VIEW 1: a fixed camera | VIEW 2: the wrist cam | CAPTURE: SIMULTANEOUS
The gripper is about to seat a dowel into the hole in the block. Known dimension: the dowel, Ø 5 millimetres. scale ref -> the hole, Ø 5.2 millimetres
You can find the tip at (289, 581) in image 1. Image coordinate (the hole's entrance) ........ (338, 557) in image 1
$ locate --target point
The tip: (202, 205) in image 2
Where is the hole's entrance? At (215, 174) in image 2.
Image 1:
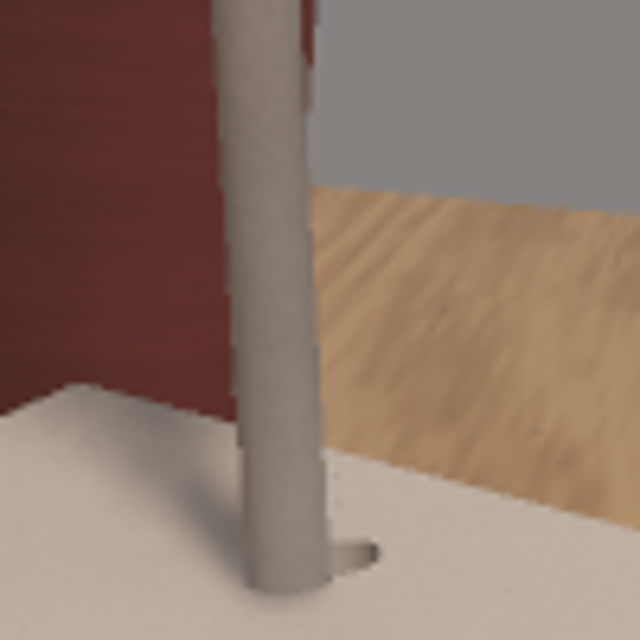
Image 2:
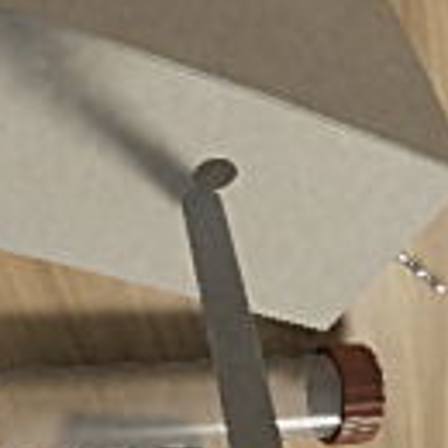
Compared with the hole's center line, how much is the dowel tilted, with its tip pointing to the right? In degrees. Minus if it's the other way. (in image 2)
-3

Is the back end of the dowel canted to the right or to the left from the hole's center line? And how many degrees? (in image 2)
right, 3°

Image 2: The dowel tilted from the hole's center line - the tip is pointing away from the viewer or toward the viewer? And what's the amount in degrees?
away, 7°

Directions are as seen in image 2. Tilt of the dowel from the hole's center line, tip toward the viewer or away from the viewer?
away

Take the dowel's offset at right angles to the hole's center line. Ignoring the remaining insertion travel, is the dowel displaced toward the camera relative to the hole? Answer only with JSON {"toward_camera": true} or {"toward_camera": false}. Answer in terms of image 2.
{"toward_camera": false}

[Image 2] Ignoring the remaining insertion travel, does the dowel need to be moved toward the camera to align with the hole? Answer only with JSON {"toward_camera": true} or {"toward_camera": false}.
{"toward_camera": true}

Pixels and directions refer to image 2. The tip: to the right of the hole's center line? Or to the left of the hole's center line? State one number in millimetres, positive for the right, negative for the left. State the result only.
-2.2

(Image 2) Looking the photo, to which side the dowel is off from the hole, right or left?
Left
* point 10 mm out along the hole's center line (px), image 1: (317, 403)
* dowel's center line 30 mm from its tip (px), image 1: (259, 78)
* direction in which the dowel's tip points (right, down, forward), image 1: [0.04, 0.95, 0.30]
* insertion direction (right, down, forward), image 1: [0.11, 0.91, 0.40]
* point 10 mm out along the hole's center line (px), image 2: (226, 237)
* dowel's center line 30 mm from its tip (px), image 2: (245, 398)
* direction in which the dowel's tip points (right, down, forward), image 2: [-0.04, -0.68, 0.73]
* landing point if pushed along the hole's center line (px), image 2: (201, 202)
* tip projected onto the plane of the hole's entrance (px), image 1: (290, 589)

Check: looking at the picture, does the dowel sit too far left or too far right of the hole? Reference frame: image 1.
Too far left

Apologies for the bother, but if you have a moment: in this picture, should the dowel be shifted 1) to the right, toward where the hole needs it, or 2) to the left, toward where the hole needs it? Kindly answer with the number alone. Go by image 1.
1
